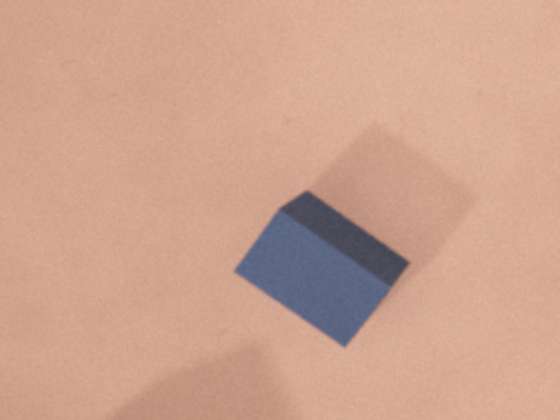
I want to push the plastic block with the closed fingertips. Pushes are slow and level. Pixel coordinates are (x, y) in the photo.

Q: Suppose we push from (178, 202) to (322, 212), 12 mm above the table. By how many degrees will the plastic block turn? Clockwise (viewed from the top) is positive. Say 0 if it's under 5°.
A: 46

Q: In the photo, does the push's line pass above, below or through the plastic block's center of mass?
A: Above it
